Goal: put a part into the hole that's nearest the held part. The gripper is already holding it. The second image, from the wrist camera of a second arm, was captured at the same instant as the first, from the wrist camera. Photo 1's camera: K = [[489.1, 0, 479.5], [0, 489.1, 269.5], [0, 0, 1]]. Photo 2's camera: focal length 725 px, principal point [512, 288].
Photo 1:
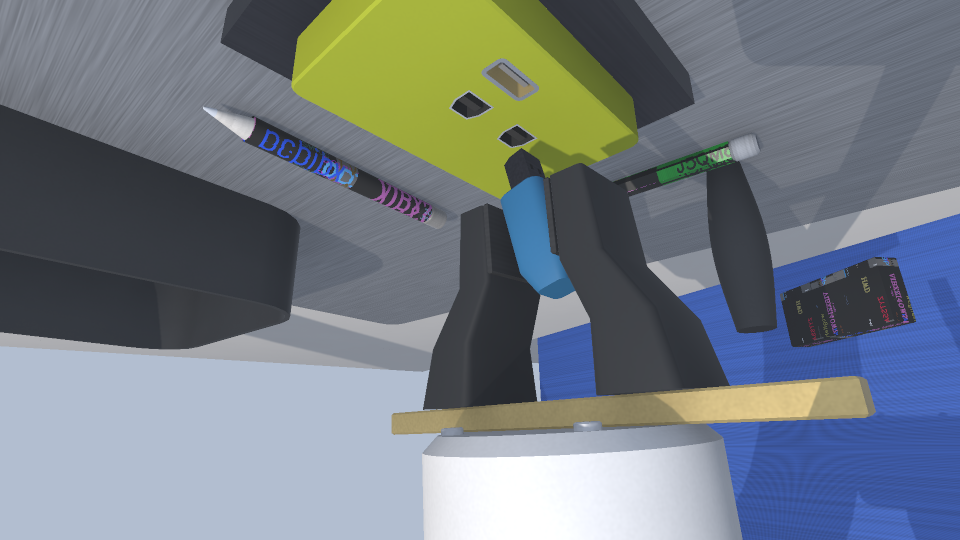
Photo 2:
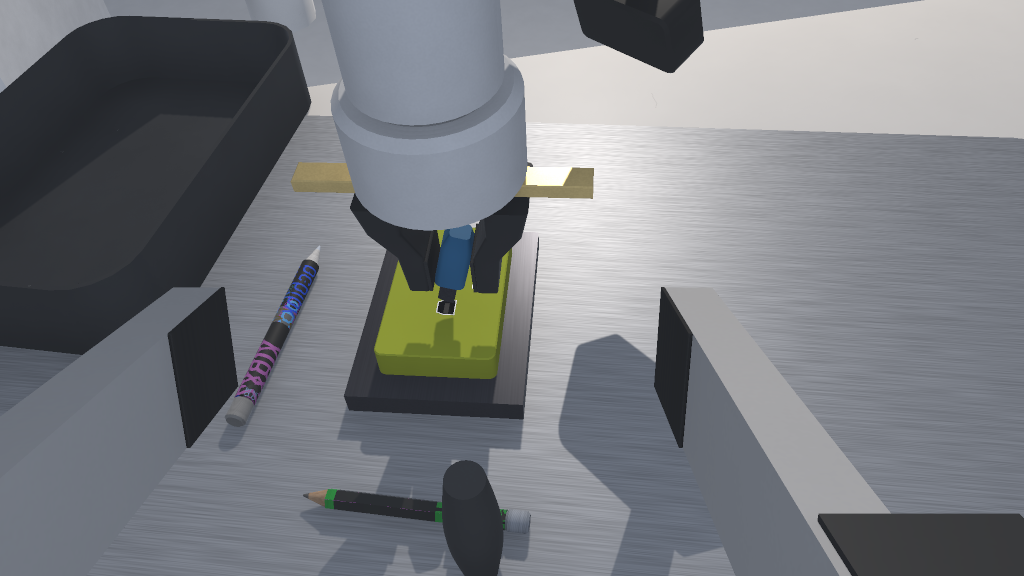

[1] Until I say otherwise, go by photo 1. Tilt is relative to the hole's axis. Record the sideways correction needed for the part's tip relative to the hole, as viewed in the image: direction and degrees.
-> Right, 11°

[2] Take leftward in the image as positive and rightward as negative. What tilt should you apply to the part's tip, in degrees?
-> -11°

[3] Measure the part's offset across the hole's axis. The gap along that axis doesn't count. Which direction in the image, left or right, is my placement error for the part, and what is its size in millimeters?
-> Right, 0.9 mm

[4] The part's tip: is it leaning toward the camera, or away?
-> away
